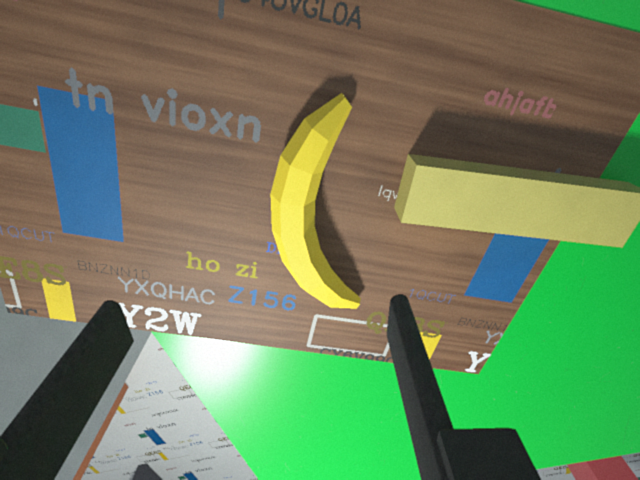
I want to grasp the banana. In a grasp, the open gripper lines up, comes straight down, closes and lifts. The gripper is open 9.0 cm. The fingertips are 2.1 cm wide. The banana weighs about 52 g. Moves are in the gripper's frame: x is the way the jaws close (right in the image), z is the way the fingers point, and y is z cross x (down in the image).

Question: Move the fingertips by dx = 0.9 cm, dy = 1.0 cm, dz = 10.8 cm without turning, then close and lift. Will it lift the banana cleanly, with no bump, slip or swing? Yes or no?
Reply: Yes

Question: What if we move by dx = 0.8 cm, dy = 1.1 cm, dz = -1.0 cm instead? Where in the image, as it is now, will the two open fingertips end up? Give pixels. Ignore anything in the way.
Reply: (147, 370) and (414, 364)

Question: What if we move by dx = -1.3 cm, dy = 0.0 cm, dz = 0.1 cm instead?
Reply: (92, 321) and (351, 316)
